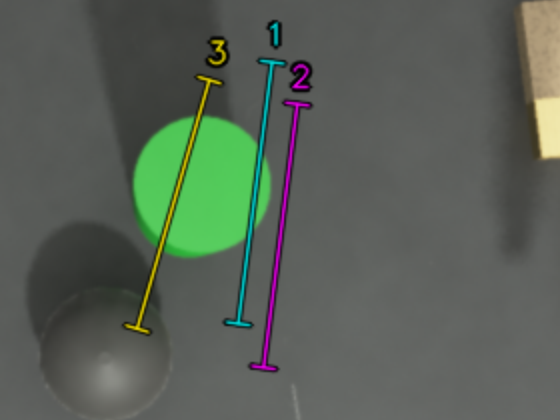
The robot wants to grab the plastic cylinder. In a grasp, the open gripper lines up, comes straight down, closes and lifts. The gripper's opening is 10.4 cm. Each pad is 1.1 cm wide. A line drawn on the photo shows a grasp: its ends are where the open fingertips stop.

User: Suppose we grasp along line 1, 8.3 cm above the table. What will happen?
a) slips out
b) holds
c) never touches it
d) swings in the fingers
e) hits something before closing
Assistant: a
